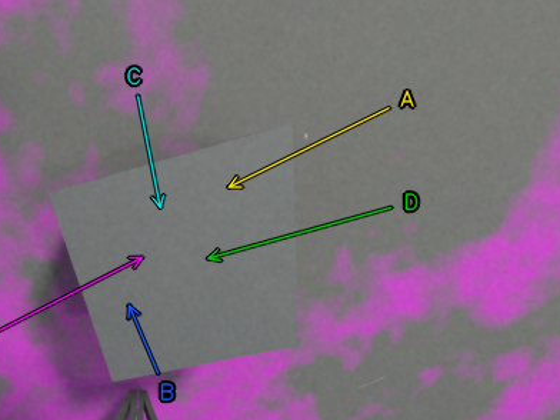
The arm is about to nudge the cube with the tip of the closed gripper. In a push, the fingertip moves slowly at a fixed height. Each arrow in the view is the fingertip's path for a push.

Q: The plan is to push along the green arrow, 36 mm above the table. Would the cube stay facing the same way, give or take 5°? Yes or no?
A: Yes

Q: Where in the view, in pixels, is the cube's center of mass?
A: (176, 252)
